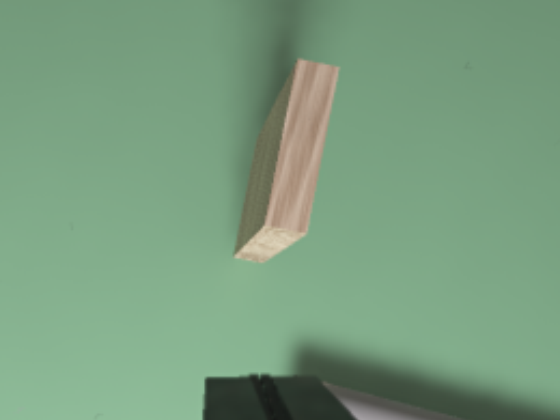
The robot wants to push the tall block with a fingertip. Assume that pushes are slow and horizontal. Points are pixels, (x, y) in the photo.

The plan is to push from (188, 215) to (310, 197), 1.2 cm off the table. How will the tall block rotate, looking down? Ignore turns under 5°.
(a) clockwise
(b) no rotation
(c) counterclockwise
c
